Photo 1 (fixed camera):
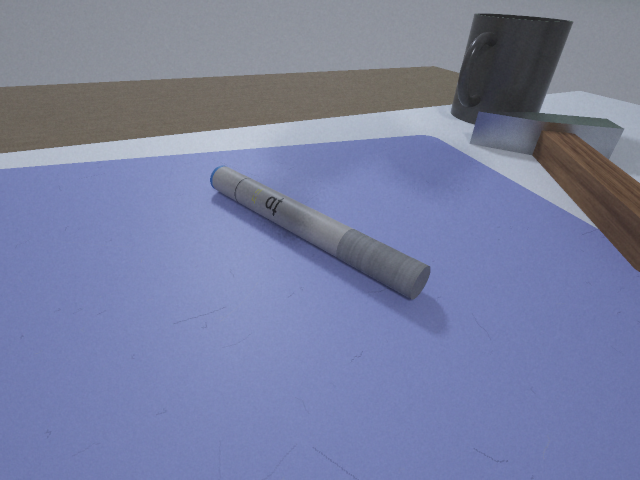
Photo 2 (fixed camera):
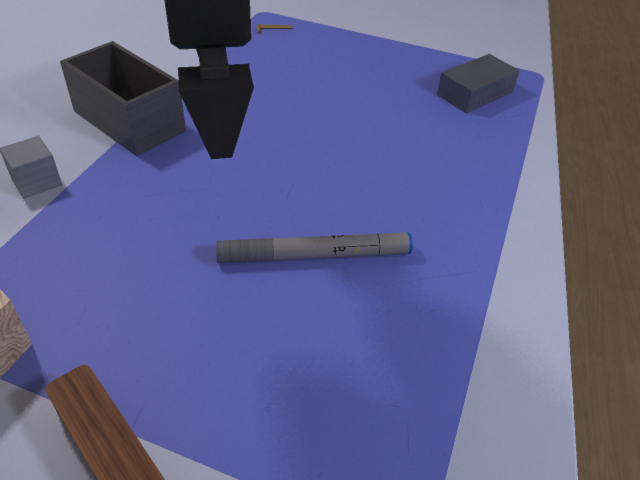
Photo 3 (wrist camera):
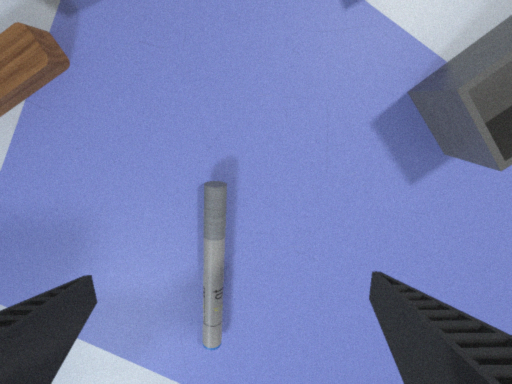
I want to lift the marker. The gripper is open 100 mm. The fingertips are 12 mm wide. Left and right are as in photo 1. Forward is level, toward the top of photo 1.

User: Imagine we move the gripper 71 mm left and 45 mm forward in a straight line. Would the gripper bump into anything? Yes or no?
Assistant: No
